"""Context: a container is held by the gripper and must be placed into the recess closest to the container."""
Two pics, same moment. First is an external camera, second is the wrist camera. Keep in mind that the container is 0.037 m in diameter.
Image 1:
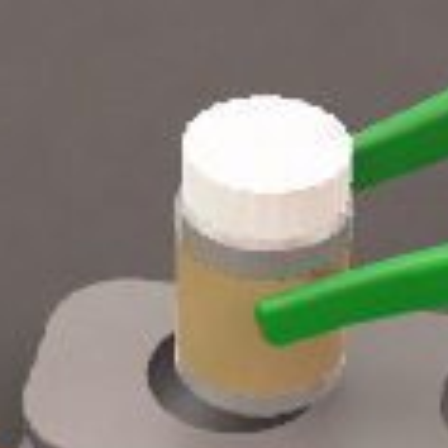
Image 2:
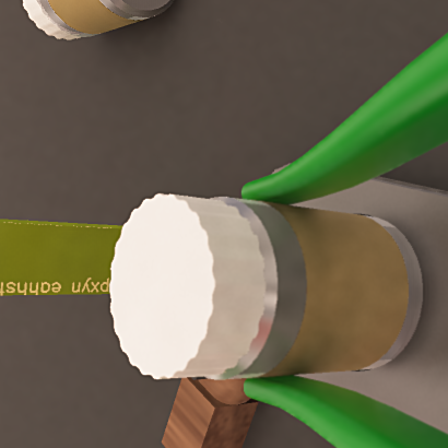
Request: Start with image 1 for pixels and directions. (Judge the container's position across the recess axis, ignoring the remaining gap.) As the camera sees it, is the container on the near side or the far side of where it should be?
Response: the far side

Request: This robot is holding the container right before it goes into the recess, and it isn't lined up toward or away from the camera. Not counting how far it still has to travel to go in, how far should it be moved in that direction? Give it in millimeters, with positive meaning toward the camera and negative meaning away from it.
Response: +0.6 mm

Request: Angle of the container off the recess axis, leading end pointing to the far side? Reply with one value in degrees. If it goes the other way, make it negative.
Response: -2

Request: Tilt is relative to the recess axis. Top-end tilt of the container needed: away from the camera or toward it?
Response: The top end needs tilting 2° toward the camera.

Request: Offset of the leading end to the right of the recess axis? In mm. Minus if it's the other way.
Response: 5.1

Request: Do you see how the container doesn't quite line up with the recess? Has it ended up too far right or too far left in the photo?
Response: It's ended up too far right.
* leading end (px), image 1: [259, 366]
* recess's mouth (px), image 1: [235, 372]
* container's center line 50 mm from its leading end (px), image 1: [266, 183]
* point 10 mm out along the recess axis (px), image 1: [236, 338]
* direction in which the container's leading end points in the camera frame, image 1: [-0.07, 0.81, 0.59]
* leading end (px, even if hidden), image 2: [364, 292]
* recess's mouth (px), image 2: [352, 292]
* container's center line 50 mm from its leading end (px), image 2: [200, 287]
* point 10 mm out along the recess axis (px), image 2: [324, 292]
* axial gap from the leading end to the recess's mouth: 1.3 mm
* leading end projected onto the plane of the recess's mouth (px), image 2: [368, 292]
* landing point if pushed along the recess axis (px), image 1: [258, 371]

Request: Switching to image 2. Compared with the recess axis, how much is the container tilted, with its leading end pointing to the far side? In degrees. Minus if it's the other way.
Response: 1

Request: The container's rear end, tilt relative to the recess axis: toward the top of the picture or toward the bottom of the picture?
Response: up

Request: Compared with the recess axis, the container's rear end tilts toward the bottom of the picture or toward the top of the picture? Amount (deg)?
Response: up, 2°
